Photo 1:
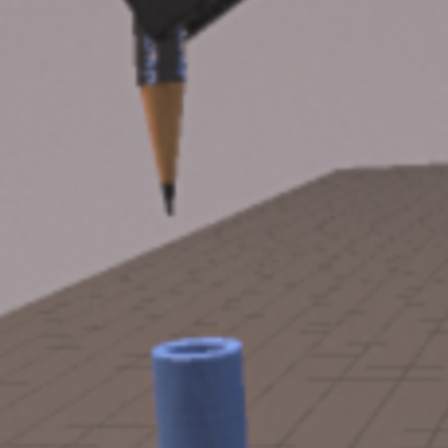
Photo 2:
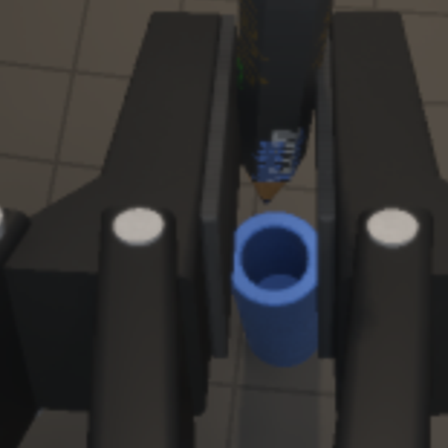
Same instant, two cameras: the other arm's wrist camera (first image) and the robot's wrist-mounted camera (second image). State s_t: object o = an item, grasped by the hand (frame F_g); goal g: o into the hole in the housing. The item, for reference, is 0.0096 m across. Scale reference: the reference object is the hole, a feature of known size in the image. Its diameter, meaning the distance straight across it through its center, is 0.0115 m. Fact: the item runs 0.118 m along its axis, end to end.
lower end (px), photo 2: (265, 201)
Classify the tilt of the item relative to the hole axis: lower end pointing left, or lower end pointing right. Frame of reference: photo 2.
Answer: left
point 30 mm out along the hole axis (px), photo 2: (268, 210)
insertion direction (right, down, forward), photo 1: [0.07, 0.96, 0.25]
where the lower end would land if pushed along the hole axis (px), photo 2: (271, 241)
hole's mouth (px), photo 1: (196, 347)
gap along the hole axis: 24.6 mm
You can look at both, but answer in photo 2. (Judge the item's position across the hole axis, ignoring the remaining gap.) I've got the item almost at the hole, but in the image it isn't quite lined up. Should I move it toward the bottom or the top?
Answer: bottom
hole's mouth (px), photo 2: (274, 257)
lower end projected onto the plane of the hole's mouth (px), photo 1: (180, 348)
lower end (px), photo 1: (170, 215)
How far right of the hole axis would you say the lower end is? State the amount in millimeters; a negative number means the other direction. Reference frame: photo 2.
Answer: -0.7
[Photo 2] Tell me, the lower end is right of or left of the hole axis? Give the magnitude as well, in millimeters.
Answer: 0.7 mm left
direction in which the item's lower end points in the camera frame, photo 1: [0.06, 0.98, 0.19]
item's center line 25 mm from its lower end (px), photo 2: (271, 148)
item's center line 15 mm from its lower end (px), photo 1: (164, 130)
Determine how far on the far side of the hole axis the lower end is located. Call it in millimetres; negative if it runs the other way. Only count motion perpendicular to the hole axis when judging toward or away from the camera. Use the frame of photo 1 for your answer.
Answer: 0.0
